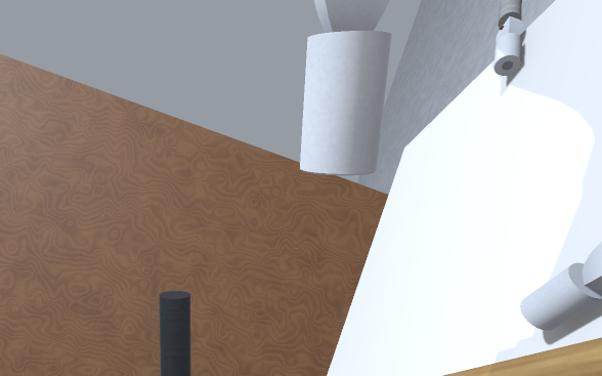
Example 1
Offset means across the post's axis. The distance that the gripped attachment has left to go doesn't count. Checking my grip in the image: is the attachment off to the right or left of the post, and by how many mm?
Right, 27.5 mm
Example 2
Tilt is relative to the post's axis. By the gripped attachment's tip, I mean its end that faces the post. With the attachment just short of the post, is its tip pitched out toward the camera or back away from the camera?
Back away from the camera
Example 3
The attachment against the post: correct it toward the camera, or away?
toward the camera
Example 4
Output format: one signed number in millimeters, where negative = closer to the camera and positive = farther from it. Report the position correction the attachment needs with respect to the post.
-16.8
